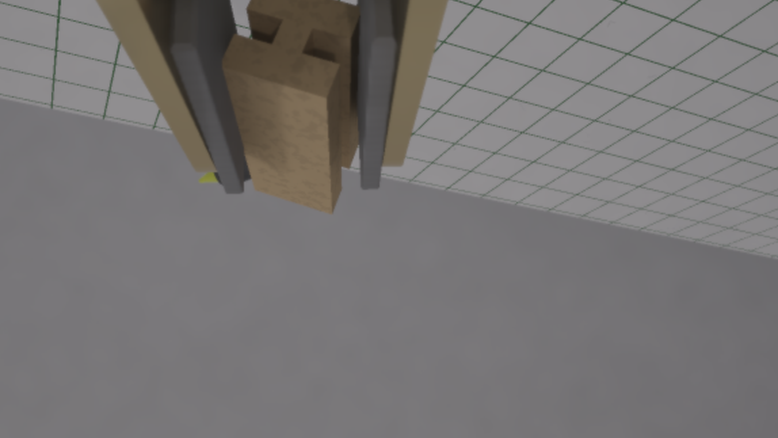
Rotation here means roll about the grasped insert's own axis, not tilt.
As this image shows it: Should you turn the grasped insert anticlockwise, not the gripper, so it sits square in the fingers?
Yes
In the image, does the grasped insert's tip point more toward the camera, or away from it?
Away
